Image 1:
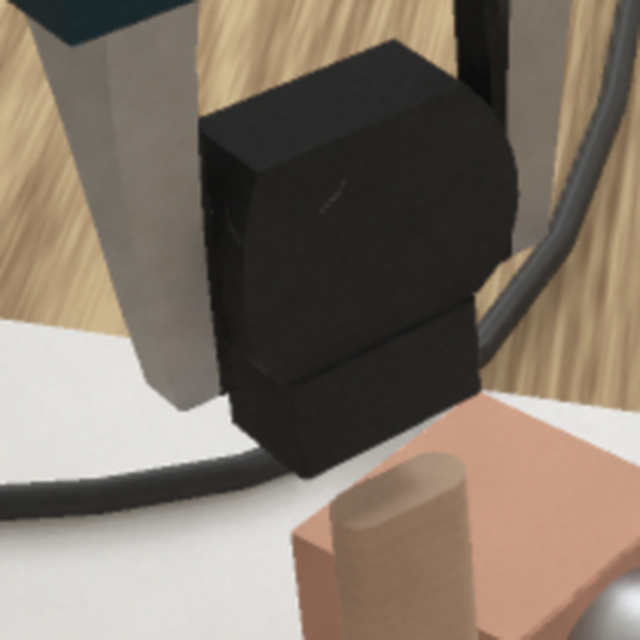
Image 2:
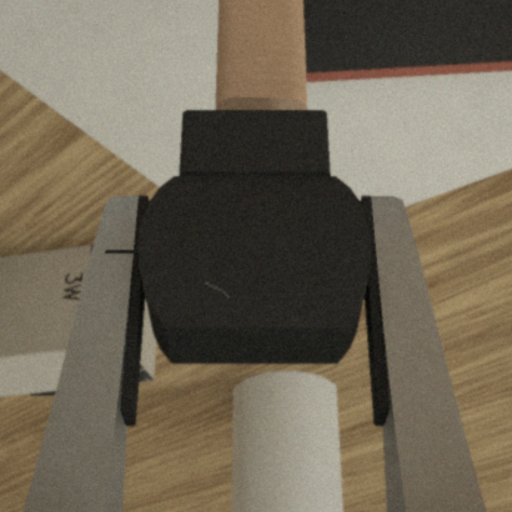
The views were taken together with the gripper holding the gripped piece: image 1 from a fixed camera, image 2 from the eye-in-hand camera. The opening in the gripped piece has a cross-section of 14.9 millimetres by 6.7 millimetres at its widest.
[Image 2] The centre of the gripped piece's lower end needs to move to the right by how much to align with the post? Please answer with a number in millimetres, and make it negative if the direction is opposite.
1.0
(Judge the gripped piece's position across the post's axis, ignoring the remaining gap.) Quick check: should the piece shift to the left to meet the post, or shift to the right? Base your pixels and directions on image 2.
It should shift to the right.
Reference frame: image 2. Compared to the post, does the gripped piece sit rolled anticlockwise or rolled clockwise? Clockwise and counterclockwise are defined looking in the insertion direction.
Anticlockwise
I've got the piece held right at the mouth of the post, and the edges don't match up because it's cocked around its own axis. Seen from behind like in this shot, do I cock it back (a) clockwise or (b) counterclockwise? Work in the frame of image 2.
a
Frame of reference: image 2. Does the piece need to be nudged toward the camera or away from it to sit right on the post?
Away from it
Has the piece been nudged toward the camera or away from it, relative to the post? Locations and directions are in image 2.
Toward it
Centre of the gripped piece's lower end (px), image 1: (357, 407)
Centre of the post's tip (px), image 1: (398, 489)
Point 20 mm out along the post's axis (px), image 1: (383, 323)
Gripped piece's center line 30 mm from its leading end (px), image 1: (332, 144)
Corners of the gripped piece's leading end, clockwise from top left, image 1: (227, 421), (407, 335), (485, 393), (305, 485)
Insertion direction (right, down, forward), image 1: [-0.04, 0.81, 0.58]
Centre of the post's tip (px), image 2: (261, 110)
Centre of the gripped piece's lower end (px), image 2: (254, 135)
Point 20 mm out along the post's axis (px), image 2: (262, 216)
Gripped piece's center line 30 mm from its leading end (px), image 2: (254, 315)
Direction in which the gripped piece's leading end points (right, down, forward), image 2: [0.00, -0.83, 0.56]
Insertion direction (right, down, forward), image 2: [0.00, -0.83, 0.56]
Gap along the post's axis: 8.2 mm
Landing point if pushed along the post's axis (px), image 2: (254, 93)
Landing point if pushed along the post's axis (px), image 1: (364, 474)
